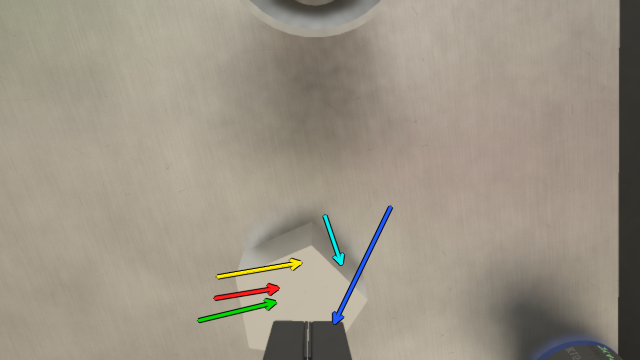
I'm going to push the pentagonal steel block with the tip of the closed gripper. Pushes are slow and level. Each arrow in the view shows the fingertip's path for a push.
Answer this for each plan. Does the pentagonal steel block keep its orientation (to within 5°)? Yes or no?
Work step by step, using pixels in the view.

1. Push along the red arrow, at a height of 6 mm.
Center of mass: (299, 292)
Path: (215, 298) to (277, 288)
Looking along the push, its line passes 1 mm right of the center of mass.
That leaves almost no lever to turn it.
Answer: Yes
